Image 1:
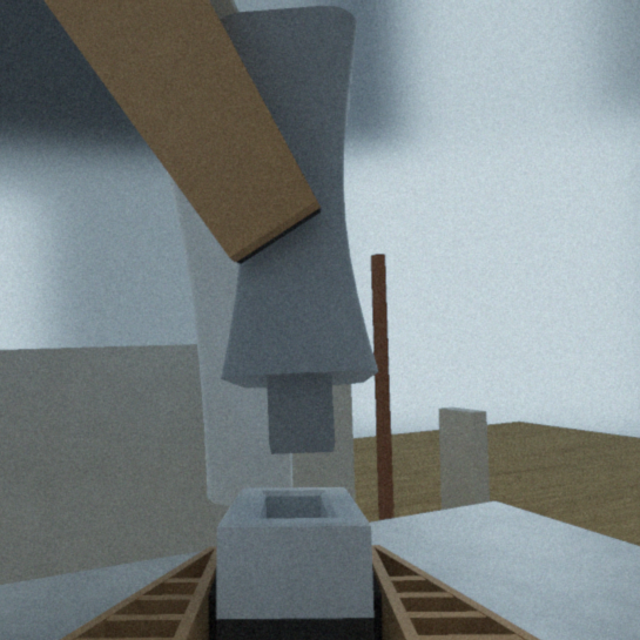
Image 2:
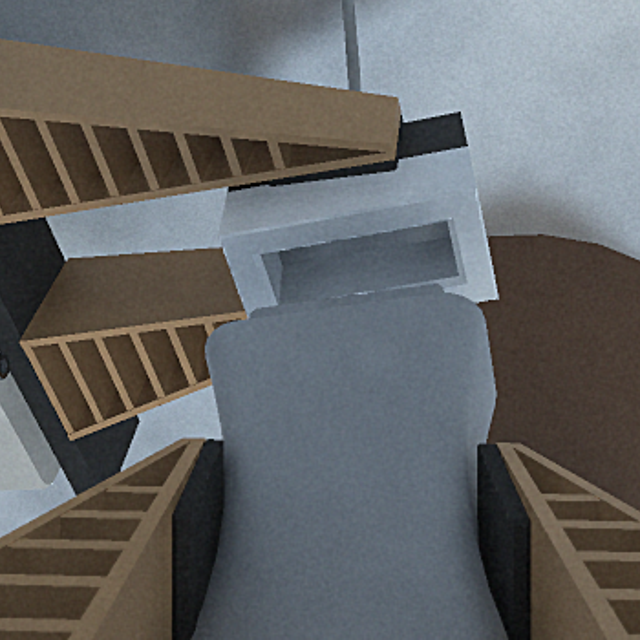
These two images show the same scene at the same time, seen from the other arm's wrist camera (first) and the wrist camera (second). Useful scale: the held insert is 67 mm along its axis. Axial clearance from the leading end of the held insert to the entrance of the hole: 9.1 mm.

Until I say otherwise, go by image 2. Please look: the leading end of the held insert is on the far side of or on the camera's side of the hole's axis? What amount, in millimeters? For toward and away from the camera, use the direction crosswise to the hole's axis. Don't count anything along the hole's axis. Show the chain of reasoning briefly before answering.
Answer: Image 2: tip at (351, 320), hole at (360, 269)
Image 1: tip at (304, 448), hole at (293, 502)
Let g be the gap along the axis, d the offset away from image 2's camera, and s the offset to the right in image 2
s ≈ -1.4 mm
In image 2 it looks 7.4 mm out along the axis: 0.62 g + 0.79 d + 0.01 s = 7.4
In image 1 it looks 8.7 mm out along the axis: 0.99 g - 0.03 d + 0.14 s = 8.7
Solving: g = 9.1 mm, d = 2.3 mm
=> 2.3 mm to the far side
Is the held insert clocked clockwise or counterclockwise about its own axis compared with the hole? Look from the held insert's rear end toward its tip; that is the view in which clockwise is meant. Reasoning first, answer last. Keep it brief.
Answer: Across its tip, its midline runs from (262, 332) to (442, 308)
Matched to the hole, that would run from (263, 335) to (441, 305)
So it's rolled about 3° clockwise
=> Clockwise
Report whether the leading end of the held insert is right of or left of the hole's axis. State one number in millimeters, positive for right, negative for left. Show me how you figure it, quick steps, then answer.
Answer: Tip at (351, 320), hole at (360, 269)
Gap along the axis ≈ 9.1 mm
Pushed straight in, it lands at (351, 281)
Its miss has a component of 8.8 px left
Scale that way ≈ 6.5 px/mm
Offset = 8.8 / 6.5 = 1.4 mm
=> -1.4
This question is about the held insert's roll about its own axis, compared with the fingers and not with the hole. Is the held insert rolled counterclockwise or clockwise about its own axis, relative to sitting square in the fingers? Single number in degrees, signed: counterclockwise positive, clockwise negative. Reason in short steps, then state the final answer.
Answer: Across its tip, its midline runs from (262, 332) to (442, 308)
Square in the fingers, that would run from (260, 319) to (442, 321)
So it's rolled about 10° counterclockwise
=> +10
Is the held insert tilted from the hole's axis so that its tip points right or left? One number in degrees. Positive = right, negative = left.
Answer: 0
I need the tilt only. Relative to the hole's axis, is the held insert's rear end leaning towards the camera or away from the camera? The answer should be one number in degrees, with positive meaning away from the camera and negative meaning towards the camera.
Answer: -2
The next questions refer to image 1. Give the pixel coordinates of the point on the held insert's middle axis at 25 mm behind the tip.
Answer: (298, 302)
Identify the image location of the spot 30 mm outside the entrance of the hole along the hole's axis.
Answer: (291, 326)
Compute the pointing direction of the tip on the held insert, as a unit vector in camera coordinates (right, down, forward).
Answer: [0.04, 0.99, -0.13]
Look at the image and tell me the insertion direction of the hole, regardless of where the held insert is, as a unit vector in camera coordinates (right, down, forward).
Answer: [0.01, 0.99, -0.12]
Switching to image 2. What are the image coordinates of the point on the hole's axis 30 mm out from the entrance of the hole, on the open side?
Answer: (361, 418)
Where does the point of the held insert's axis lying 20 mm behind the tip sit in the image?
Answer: (351, 422)
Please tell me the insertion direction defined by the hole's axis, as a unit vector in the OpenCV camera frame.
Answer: [0.05, -0.48, 0.88]
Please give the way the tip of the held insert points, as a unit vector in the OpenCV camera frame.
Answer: [0.04, -0.45, 0.89]
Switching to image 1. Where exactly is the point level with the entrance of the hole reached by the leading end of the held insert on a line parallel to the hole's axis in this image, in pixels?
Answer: (305, 503)
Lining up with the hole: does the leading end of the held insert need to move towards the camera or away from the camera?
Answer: Away
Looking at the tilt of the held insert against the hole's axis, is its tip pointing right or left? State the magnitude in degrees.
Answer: 2 degrees right
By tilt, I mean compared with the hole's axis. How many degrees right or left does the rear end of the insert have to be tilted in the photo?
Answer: 2° right.
